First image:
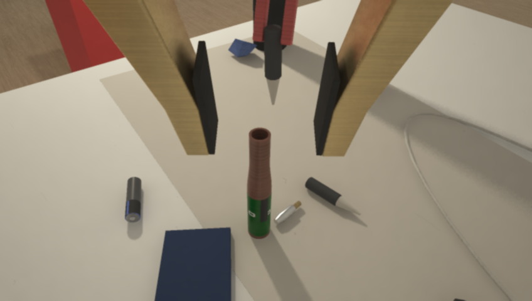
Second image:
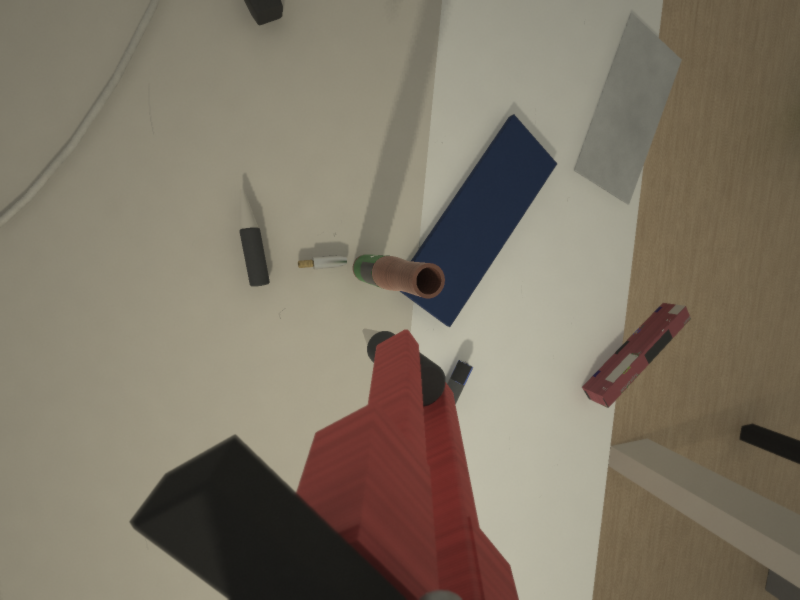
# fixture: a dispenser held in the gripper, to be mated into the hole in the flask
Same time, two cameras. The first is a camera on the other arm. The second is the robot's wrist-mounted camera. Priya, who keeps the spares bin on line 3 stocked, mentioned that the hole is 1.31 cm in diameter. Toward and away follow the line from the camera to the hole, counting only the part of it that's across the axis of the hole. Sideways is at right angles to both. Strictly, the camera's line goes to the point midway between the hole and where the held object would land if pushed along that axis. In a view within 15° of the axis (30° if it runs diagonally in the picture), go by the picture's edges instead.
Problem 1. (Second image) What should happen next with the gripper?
Move the dispenser 33.2 mm toward the top of the picture and 20.1 mm further from the camera. Then slide it straight in.
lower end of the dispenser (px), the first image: [273, 104]
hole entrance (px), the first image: [259, 134]
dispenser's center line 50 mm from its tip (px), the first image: [273, 47]
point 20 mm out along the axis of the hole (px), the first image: [260, 112]
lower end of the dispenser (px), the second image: [364, 330]
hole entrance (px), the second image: [428, 280]
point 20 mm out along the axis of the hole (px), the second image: [448, 284]
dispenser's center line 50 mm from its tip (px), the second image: [406, 368]
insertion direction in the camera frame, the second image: [-0.34, -0.13, 0.93]
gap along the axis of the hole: 2.2 mm
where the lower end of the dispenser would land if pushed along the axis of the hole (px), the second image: [363, 329]
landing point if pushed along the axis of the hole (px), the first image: [273, 106]
